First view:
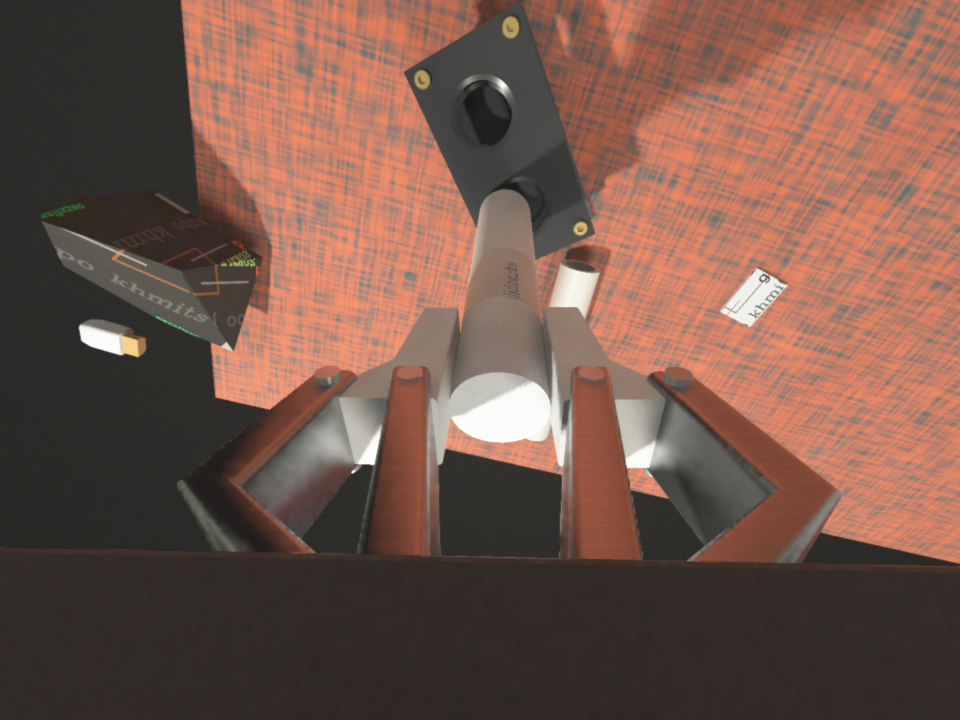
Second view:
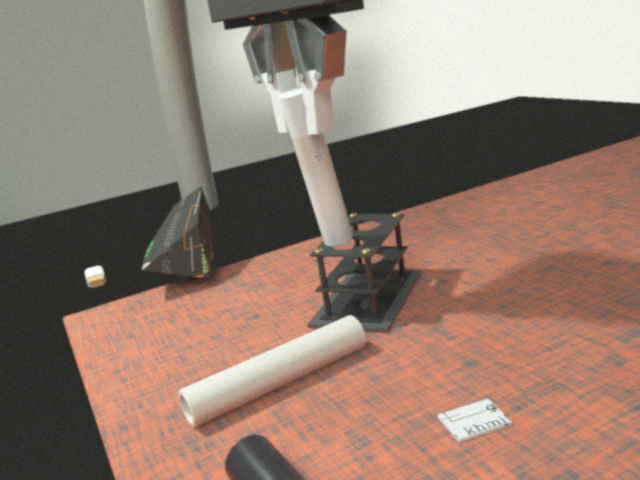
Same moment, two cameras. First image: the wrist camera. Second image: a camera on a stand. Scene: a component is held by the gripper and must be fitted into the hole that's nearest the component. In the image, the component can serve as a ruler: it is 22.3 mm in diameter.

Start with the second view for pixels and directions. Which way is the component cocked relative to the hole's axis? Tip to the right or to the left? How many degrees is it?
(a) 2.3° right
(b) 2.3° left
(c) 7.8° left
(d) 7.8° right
d

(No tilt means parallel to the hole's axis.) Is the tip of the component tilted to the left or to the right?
The tip is tilted to the right.

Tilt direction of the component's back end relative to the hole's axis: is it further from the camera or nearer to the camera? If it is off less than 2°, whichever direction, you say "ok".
nearer

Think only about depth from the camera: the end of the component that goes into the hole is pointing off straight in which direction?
Away from the camera

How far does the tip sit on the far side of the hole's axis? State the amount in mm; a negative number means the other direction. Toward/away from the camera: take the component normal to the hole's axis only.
4.2

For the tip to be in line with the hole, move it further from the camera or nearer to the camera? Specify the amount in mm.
4.2 mm nearer
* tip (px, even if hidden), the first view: (504, 214)
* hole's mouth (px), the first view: (521, 209)
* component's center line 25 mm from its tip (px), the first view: (504, 238)
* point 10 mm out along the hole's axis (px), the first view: (522, 213)
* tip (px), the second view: (338, 239)
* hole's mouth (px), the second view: (347, 242)
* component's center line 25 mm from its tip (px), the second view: (330, 210)
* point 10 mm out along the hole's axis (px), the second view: (346, 230)
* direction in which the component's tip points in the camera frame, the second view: [0.28, 0.86, 0.44]
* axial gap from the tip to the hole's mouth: 1.9 mm
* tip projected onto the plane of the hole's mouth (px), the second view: (339, 242)
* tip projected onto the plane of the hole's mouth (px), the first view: (504, 213)

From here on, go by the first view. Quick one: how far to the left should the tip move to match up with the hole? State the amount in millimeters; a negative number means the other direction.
-7.3

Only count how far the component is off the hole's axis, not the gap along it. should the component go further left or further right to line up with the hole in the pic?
further right
